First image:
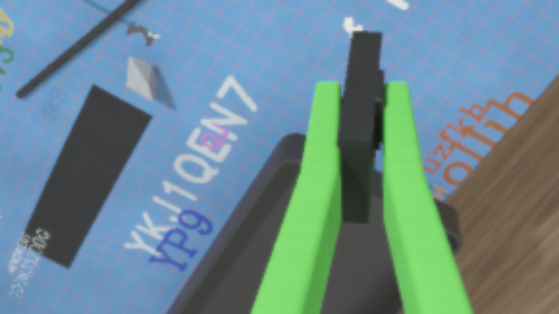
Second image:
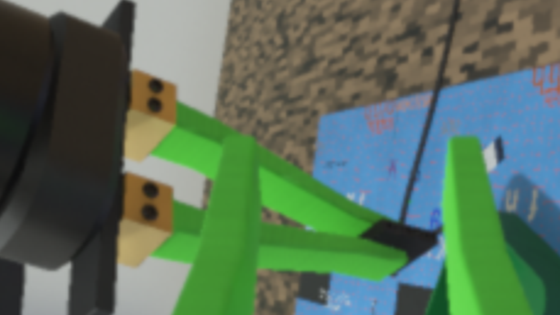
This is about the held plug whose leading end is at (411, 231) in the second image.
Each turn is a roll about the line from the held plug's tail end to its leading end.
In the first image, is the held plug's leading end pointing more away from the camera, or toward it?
away
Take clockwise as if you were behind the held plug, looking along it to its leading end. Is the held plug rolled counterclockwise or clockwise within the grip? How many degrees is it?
5° clockwise
